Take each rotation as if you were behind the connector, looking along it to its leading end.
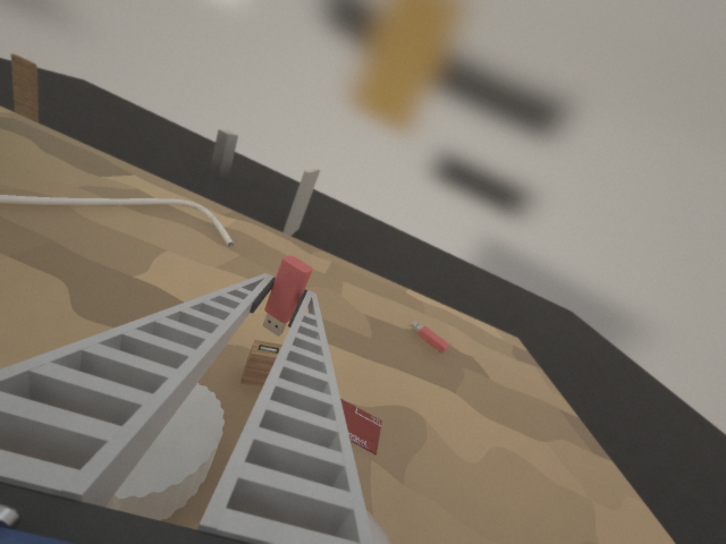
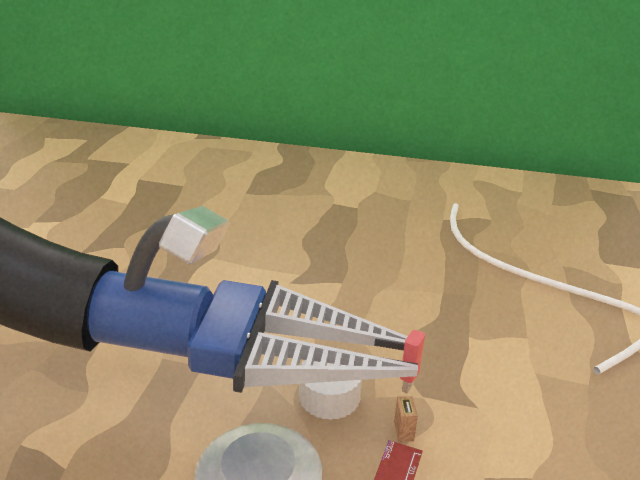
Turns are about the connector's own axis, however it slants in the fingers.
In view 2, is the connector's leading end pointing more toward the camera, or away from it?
Away
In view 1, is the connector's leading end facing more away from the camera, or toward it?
Away
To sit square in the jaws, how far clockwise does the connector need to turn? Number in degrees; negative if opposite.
-20.1
